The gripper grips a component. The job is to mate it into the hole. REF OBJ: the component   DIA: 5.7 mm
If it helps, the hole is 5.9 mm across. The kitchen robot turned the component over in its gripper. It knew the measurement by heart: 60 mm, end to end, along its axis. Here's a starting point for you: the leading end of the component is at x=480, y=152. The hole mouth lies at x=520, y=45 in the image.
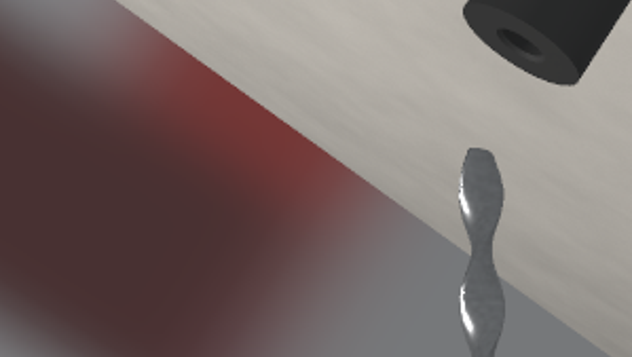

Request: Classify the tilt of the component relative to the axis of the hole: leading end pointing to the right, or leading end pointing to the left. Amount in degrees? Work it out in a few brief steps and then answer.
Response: Leading end at x=480, y=152
20 mm back along its center line: x=482, y=310
If it were straight, that would be at x=394, y=285
The difference has a component of 86.6 px to the right
At about 8.01 px/mm, that's 86.6 / 8.01 = 10.8 mm
Its tail end leans asin(10.8 / 20) = 33° that way, so its leading end points to the left
Answer: left, 33°
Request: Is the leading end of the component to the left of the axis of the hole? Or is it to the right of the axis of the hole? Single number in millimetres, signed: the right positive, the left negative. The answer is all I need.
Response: 3.2
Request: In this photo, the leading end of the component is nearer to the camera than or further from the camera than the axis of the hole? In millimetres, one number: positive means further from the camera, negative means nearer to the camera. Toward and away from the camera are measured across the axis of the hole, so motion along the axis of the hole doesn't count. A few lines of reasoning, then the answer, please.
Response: Leading end at x=480, y=152, hole at x=520, y=45
Gap along the axis ≈ 13.2 mm
Pushed straight in, it lands at x=537, y=66
Its miss has a component of 8.1 px further from the camera
Scale that way ≈ 2.42 px/mm
Offset = 8.1 / 2.42 = 3.3 mm
Answer: 3.3
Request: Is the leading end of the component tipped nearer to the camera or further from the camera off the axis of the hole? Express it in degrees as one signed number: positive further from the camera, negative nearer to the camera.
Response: 5
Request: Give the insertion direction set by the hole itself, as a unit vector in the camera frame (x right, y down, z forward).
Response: [0.54, -0.84, 0.04]
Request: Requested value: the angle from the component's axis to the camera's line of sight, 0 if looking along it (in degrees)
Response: 76°
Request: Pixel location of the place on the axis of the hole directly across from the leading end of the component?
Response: x=462, y=134
